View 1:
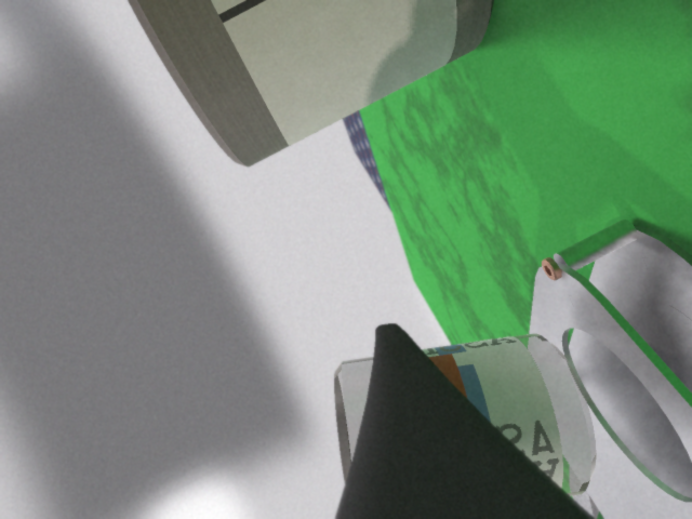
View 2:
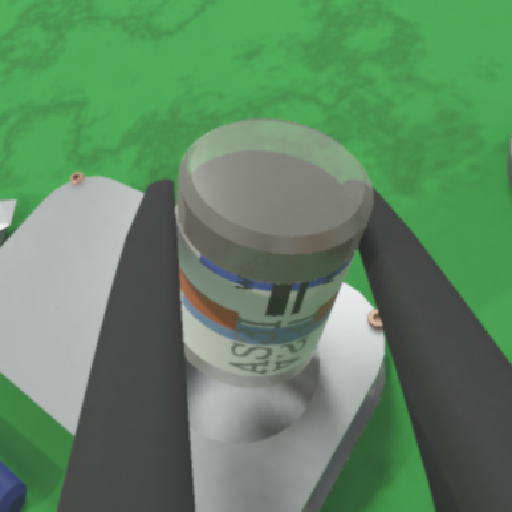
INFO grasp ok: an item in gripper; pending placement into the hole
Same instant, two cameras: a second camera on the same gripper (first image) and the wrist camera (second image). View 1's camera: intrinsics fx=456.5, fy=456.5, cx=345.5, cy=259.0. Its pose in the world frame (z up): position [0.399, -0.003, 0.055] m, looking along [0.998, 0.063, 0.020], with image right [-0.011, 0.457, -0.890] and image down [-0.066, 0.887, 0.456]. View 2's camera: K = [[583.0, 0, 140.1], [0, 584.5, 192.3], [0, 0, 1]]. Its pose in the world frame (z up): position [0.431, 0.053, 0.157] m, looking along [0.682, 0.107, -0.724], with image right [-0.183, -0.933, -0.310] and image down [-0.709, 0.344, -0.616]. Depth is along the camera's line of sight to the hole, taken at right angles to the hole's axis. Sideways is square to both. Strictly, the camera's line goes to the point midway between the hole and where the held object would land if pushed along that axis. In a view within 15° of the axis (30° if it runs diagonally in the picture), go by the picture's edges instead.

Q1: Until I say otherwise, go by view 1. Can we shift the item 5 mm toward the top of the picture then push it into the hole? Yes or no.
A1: No. That move goes the wrong way. Tilt the item's back end 16° toward the bottom of the picture and 9° away from the viewer, pivoting on its leading end. Shift the item 5 mm toward the bottom of the picture. Then guide it straight in.
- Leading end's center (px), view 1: (559, 408)
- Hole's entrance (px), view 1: (619, 409)
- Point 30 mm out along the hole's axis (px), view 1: (496, 470)
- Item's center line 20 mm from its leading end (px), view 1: (471, 421)
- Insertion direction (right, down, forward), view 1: [0.89, -0.46, -0.02]
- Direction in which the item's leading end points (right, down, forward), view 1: [0.99, -0.15, -0.02]
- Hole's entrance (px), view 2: (237, 360)
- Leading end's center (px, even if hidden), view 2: (242, 323)
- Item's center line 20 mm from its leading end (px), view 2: (253, 272)
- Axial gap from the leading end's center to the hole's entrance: 11 mm
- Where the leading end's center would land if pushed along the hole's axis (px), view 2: (250, 343)
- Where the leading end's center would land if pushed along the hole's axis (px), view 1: (603, 386)

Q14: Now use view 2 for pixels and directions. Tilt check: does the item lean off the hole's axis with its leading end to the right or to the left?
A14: Left
